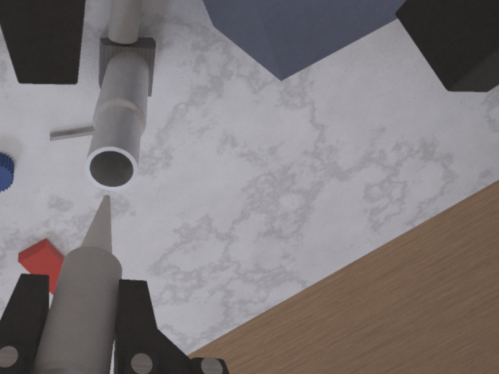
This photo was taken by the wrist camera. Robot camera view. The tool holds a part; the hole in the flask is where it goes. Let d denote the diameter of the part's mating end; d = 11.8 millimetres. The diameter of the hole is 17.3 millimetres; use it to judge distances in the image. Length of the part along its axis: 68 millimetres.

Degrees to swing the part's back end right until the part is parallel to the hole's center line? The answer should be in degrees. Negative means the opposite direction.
+1
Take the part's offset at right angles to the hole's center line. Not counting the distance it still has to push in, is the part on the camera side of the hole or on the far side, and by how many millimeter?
On the far side, 2.3 mm.
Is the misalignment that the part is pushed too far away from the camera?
Yes
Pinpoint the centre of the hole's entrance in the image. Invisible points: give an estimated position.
[111, 169]
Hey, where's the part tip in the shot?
[107, 197]
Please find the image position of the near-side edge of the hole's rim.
[114, 151]
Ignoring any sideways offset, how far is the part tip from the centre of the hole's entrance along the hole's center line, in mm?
14.1 mm
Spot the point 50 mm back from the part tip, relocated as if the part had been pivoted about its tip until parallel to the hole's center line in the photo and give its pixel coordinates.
[86, 322]
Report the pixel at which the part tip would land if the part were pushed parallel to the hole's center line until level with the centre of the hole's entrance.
[110, 174]
